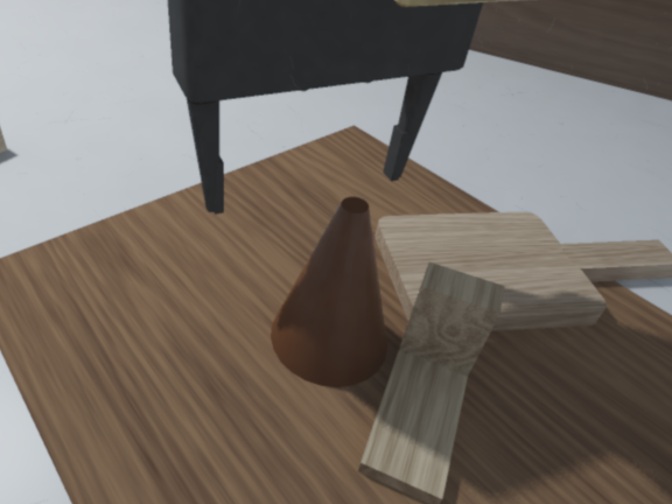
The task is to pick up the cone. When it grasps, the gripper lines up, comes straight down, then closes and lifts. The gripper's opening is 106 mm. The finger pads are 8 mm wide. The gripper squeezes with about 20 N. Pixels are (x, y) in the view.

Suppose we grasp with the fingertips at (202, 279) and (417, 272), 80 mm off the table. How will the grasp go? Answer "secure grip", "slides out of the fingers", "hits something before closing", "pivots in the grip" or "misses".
misses
